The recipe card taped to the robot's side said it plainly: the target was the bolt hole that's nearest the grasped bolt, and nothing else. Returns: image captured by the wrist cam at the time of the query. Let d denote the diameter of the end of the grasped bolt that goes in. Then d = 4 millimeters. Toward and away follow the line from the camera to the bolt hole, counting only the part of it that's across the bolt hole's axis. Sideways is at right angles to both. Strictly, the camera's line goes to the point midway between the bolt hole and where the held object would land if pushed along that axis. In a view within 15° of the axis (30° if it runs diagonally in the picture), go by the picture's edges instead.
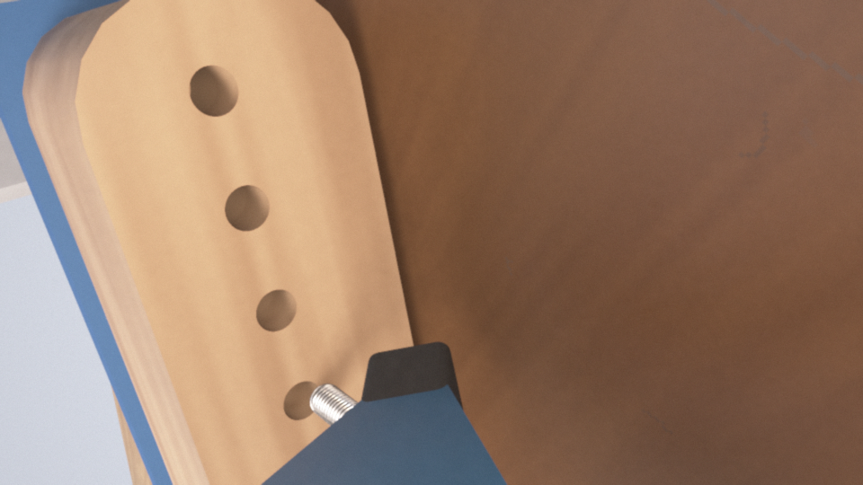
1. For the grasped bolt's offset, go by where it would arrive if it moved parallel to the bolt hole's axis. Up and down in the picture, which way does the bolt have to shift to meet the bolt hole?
Down
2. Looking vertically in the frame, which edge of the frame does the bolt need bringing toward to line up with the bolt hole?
The bottom edge
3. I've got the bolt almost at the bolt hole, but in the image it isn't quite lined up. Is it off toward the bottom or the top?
top
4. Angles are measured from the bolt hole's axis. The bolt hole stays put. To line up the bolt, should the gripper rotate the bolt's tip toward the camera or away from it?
Rotate the tip 5.0° toward the camera.
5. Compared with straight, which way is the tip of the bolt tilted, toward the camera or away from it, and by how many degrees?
Away from the camera, 5.0°
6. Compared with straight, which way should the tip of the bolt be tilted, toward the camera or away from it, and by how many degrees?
Toward the camera, 5.0°
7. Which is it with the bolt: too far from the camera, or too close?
Too far from the camera, 2.1 mm.
